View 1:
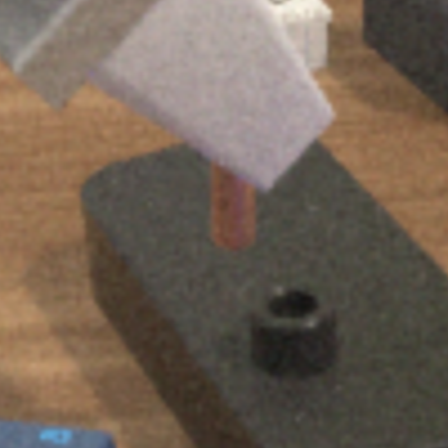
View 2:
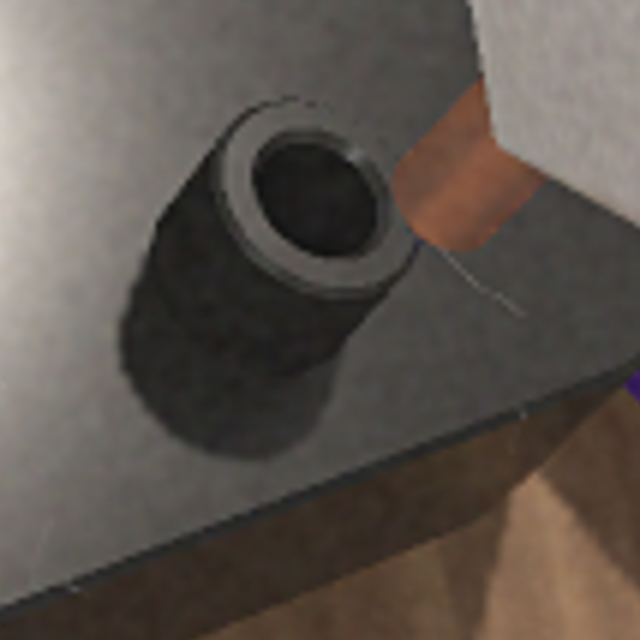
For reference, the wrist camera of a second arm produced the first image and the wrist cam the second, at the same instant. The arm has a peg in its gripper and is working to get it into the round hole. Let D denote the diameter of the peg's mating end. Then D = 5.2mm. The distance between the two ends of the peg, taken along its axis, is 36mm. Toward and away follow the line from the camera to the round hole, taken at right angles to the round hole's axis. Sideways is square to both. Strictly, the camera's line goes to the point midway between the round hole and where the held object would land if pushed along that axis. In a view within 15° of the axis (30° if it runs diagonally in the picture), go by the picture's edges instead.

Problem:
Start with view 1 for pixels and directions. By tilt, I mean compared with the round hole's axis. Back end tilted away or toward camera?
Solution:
toward
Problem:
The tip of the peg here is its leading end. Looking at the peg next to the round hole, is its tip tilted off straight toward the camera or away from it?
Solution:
Its tip is tilted off away from the camera.
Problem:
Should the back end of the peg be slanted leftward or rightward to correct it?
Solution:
It should be slanted leftward.
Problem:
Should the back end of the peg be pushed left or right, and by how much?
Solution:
Left, 3°
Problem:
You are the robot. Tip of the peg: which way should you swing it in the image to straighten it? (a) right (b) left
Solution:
a
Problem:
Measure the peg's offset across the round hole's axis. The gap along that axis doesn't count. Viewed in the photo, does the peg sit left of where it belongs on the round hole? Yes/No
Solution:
Yes
